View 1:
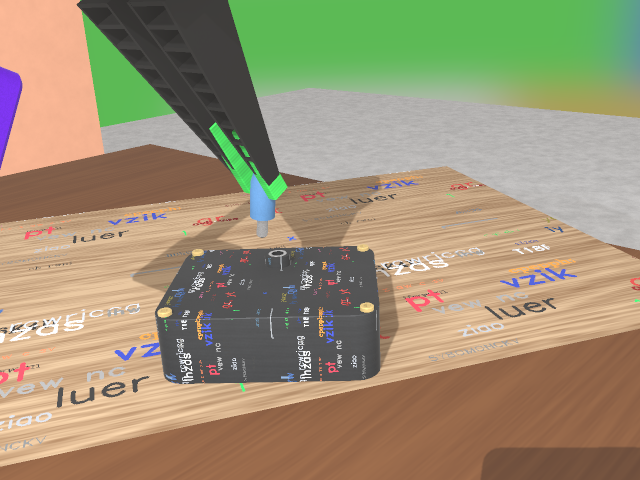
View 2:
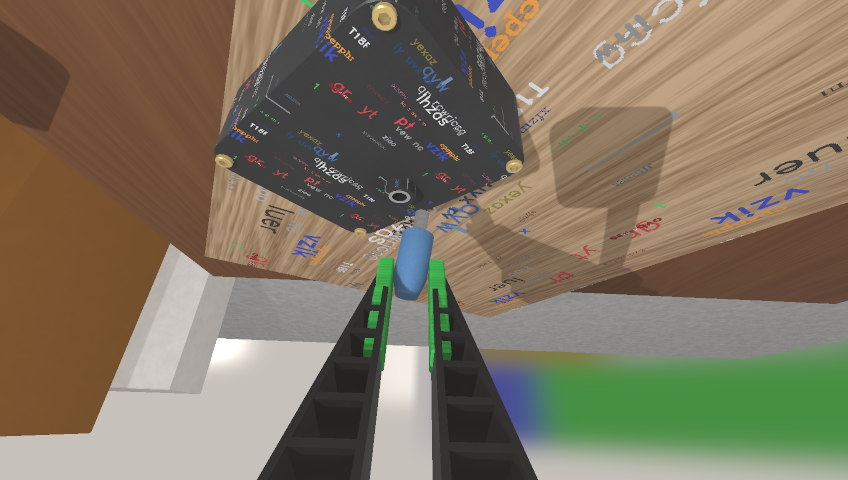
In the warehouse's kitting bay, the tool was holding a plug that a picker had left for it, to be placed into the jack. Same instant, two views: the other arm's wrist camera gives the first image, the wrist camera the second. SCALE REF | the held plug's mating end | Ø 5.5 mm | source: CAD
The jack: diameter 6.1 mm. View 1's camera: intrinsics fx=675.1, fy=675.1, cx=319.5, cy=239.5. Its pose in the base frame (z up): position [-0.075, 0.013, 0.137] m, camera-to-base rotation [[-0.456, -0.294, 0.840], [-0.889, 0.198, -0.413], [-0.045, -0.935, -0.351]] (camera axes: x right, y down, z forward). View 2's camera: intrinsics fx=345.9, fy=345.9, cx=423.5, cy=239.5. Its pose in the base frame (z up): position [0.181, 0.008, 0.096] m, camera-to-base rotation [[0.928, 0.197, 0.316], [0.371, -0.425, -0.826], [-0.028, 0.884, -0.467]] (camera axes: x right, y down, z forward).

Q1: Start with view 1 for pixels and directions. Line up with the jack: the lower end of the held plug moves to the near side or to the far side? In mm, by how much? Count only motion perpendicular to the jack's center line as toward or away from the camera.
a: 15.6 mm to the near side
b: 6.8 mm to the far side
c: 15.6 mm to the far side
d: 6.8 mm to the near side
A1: d
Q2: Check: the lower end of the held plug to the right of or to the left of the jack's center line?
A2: left
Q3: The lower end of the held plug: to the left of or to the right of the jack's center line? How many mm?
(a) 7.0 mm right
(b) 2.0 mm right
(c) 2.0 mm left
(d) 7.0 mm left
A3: d
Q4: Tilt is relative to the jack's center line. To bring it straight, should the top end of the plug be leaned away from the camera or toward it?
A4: Lean it 6 degrees away from the camera.
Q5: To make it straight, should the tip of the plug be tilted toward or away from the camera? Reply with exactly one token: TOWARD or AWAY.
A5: TOWARD
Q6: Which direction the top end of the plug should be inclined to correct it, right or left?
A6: It should be inclined to the left.
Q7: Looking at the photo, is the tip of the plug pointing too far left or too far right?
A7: It's pointing too far left.
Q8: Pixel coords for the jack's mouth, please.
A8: (277, 253)
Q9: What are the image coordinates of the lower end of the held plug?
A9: (262, 236)
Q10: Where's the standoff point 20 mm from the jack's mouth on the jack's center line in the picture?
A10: (274, 215)
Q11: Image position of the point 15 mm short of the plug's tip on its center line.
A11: (262, 208)
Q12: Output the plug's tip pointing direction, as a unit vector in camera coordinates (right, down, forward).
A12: [-0.05, 0.90, 0.44]
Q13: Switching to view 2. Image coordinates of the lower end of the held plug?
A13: (422, 211)
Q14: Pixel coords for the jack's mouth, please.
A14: (399, 197)
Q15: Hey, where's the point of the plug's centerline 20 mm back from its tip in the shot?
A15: (414, 256)
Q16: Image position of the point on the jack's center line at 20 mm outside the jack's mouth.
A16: (396, 240)
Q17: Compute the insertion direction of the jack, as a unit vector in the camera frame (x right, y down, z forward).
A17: [0.03, -0.88, 0.47]
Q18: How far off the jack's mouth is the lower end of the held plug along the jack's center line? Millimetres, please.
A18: 7.2 mm
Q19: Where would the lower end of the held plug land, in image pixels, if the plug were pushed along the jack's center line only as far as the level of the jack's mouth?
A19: (423, 197)
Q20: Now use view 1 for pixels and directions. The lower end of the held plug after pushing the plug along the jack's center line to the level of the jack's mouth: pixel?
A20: (263, 249)
